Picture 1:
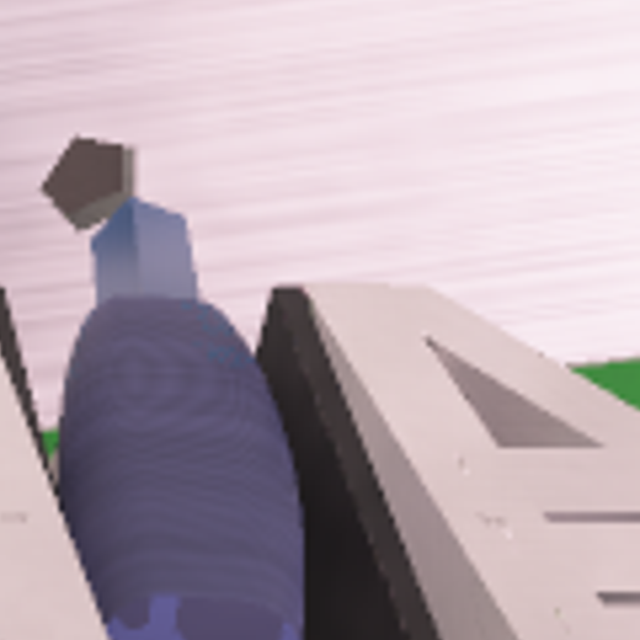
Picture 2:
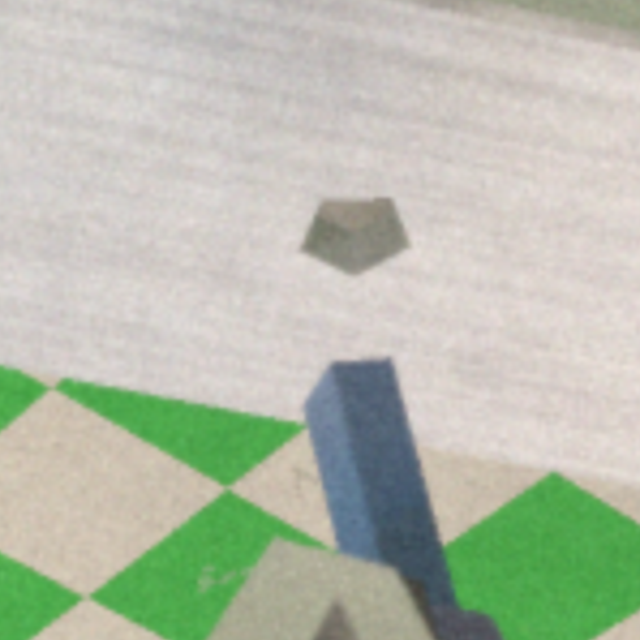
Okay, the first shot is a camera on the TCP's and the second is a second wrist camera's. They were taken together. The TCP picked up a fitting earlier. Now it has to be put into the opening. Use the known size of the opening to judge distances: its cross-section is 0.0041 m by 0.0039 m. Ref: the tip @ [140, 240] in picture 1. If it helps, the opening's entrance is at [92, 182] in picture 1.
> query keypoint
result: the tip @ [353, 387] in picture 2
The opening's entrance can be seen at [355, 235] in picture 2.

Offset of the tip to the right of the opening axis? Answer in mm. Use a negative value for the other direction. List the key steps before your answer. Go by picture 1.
Tip at [140, 240], opening at [92, 182]
Gap along the axis ≈ 7.7 mm
Pushed straight in, it lands at [96, 181]
Its miss has a component of 3.9 px right
Scale that way ≈ 24.53 px/mm
Offset = 3.9 / 24.53 = 0.2 mm
Answer: 0.2

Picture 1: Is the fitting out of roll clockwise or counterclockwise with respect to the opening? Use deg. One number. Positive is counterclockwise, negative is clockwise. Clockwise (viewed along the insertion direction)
-8

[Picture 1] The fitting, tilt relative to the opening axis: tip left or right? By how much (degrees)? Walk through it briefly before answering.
Tip at [140, 240]
30 mm back along its center line: [188, 589]
If it were straight, that would be at [389, 572]
The difference has a component of 192.9 px left
At about 34.94 px/mm, that's 192.9 / 34.94 = 5.5 mm
Its rear end leans asin(5.5 / 30) = 11° that way, so its tip points right
Answer: 11° right

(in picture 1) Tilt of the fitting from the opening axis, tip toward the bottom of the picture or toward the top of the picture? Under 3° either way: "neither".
neither
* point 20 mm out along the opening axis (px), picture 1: [221, 356]
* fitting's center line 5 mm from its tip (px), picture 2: [381, 496]
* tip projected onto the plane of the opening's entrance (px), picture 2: [350, 235]

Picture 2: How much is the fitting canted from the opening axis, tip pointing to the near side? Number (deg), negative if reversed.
4
